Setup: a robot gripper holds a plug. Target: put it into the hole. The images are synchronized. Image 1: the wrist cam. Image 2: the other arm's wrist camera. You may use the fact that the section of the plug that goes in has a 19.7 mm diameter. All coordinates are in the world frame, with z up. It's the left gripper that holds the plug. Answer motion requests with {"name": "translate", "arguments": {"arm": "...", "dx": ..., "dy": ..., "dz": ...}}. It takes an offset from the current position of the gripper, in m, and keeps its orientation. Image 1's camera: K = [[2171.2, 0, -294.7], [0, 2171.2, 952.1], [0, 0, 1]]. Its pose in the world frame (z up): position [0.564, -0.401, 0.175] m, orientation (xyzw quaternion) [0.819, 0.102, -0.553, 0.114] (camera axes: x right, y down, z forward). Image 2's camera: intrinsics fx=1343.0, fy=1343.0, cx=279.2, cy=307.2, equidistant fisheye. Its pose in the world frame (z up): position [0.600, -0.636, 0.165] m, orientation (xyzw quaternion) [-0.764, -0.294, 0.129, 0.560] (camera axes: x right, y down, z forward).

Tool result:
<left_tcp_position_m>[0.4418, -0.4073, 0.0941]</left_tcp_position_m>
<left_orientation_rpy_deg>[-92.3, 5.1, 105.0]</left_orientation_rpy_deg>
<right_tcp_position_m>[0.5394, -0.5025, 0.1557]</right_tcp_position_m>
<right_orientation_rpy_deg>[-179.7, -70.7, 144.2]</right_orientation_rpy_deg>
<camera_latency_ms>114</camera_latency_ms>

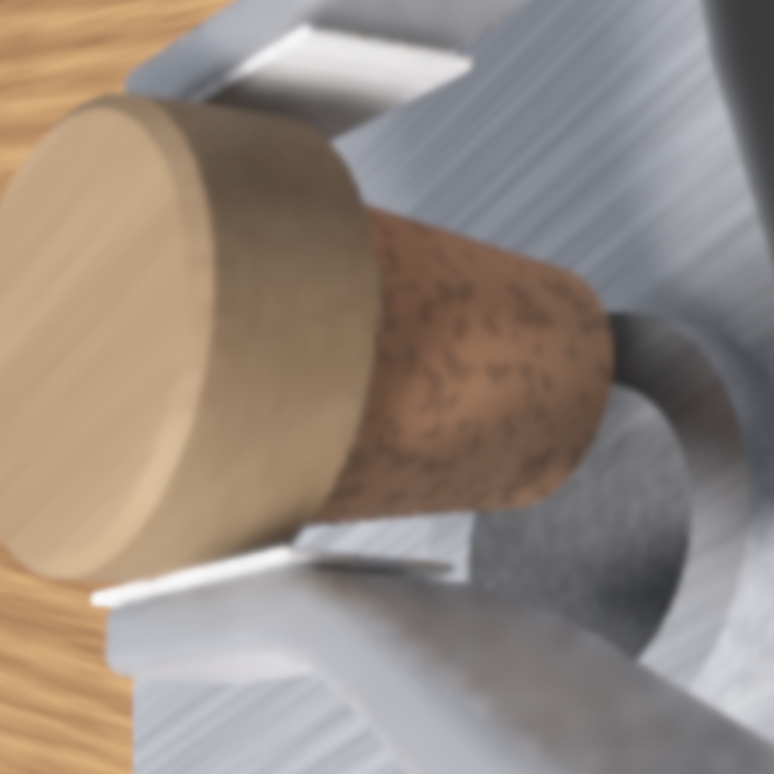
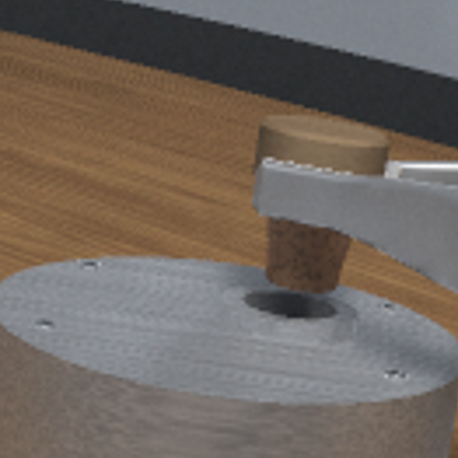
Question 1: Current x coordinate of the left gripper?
0.4418 m
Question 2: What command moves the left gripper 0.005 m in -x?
{"name": "translate", "arguments": {"arm": "left", "dx": -0.0050, "dy": 0.0000, "dz": 0.0000}}
